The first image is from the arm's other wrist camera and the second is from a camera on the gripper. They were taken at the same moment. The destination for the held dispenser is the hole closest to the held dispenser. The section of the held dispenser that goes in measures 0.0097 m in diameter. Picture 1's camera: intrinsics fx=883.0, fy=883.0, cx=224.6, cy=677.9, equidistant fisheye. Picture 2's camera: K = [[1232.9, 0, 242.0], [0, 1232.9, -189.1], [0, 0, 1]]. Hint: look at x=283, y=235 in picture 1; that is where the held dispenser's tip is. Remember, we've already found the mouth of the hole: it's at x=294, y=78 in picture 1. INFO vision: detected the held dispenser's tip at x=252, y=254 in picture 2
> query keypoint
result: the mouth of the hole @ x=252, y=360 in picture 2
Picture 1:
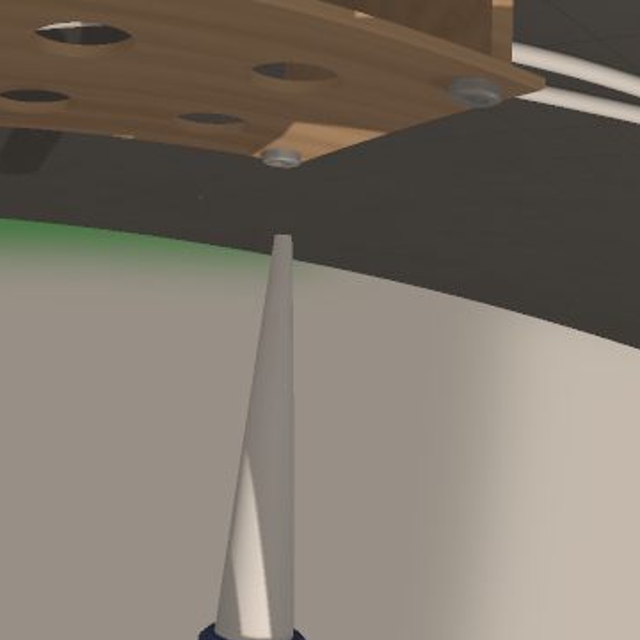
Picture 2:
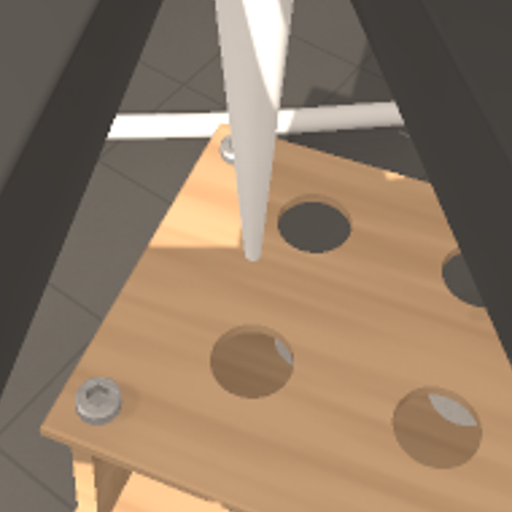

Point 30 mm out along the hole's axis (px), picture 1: x=277, y=323
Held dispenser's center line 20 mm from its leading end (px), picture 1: x=271, y=404
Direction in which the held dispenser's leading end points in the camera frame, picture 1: [0.06, -0.94, -0.34]
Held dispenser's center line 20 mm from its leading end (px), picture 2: x=253, y=136
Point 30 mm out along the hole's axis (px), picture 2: x=253, y=198
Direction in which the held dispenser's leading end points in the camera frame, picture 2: [0.00, 0.87, 0.50]
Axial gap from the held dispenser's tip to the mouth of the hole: 19.5 mm
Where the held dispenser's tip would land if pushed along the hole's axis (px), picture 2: x=252, y=356
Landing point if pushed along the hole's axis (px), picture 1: x=293, y=79
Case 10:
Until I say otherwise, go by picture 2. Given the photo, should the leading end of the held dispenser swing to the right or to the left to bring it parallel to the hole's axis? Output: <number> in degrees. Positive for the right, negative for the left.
0
